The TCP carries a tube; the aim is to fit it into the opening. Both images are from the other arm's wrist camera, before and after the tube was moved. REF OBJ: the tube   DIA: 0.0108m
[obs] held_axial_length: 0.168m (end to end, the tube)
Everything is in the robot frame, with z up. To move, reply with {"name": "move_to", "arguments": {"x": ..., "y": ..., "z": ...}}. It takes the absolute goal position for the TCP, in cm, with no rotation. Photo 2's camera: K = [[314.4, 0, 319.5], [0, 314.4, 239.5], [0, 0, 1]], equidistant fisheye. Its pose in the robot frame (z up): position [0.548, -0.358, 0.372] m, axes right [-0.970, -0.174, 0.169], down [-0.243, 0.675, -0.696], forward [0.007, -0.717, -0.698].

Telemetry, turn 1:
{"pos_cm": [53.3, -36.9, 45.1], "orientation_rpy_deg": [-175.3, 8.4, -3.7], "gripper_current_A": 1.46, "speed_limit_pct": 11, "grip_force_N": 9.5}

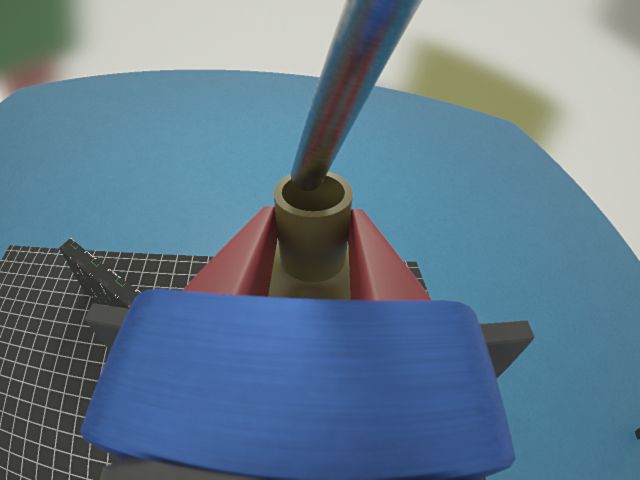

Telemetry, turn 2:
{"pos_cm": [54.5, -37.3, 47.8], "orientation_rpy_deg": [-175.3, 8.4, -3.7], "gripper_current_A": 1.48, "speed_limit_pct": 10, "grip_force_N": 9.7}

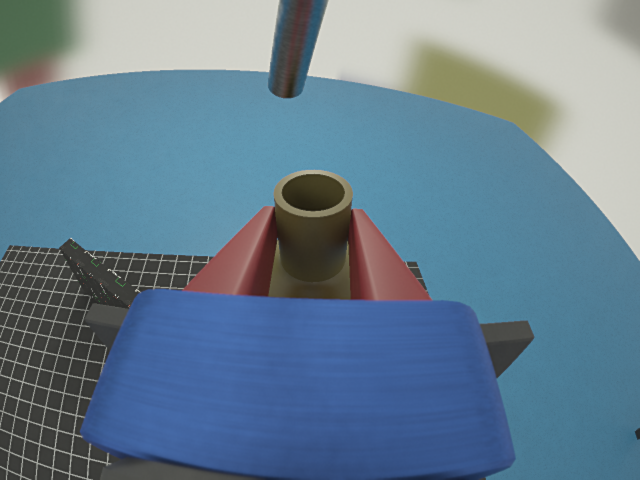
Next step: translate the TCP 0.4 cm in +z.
{"name": "move_to", "arguments": {"x": 54.5, "y": -37.3, "z": 48.2}}
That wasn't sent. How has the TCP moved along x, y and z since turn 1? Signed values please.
[1.2, -0.4, 2.7]
